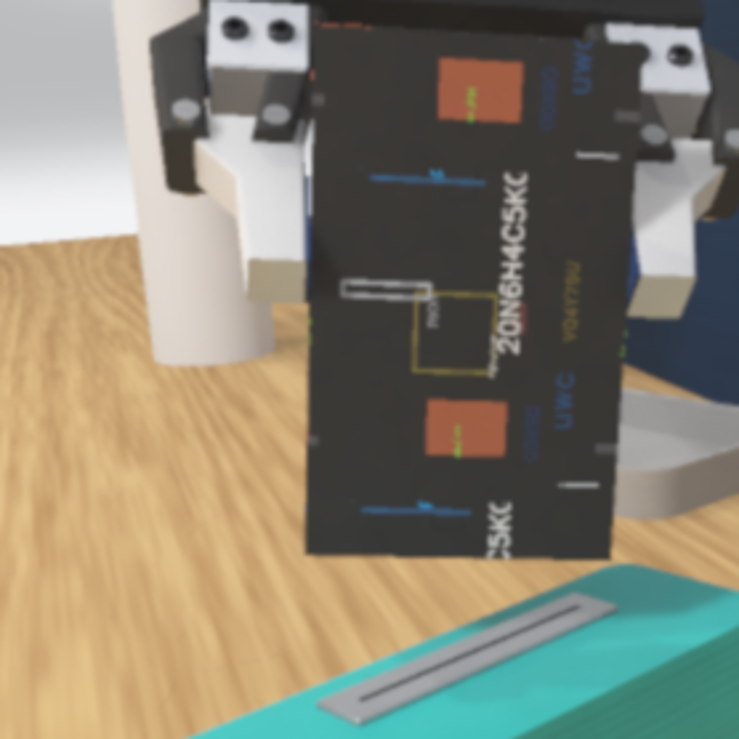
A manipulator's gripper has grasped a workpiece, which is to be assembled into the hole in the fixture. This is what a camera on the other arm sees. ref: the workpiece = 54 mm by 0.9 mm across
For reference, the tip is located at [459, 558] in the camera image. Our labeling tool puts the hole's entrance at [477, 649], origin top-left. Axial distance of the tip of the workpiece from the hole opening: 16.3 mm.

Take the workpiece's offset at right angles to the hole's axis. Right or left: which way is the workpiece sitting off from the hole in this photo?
left
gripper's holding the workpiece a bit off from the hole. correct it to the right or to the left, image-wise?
to the right
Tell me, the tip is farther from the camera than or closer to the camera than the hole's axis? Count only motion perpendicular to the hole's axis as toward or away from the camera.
farther
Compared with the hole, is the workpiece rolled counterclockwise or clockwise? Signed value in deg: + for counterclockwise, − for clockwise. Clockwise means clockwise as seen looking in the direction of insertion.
-35.9
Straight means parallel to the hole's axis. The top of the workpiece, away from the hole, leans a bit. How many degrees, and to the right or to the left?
5.0° to the right
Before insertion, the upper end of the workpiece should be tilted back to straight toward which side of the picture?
Left
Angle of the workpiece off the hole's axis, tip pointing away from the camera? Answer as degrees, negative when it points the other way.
-10.6
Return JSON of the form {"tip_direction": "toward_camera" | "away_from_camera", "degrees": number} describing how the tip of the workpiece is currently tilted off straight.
{"tip_direction": "toward_camera", "degrees": 10.6}
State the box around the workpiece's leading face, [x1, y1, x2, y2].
[312, 555, 603, 561]
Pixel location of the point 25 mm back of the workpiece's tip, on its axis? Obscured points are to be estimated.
[465, 413]
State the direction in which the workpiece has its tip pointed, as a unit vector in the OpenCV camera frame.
[-0.03, 0.98, 0.19]
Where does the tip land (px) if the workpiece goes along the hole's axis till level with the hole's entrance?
[463, 644]
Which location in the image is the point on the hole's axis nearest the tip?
[473, 563]
